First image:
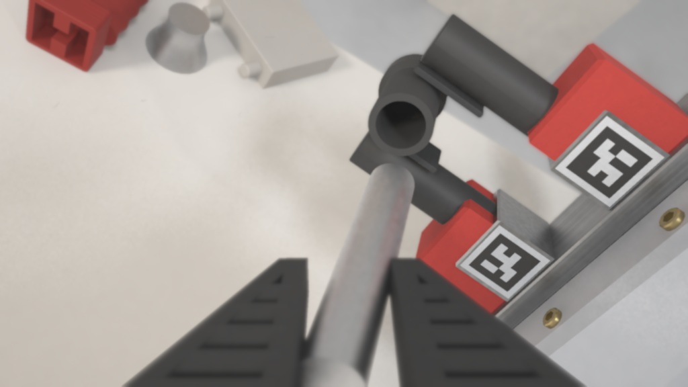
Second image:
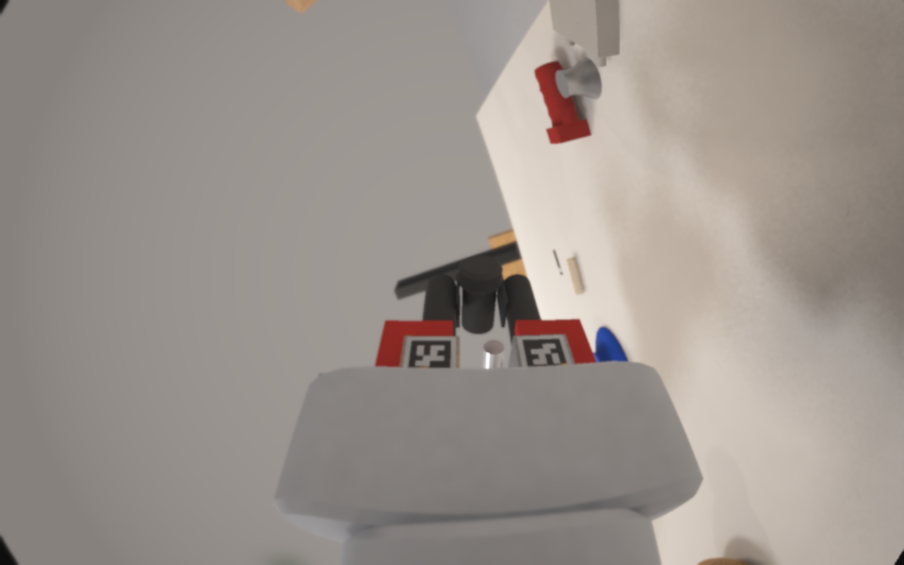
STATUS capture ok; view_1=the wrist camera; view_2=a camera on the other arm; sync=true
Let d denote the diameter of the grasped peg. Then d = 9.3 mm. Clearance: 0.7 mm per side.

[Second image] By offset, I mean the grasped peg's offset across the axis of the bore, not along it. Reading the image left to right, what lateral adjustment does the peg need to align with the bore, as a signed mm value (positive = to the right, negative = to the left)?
-8.0 mm
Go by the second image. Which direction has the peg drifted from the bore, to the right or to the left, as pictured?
It has drifted to the right.
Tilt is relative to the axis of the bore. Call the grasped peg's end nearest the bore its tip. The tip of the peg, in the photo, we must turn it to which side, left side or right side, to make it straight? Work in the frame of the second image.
right
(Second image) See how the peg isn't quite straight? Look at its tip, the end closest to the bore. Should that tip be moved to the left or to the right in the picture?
Right
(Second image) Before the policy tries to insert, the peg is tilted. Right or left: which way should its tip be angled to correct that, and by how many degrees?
Right, 2 degrees
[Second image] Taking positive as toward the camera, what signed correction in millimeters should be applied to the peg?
-3.7 mm
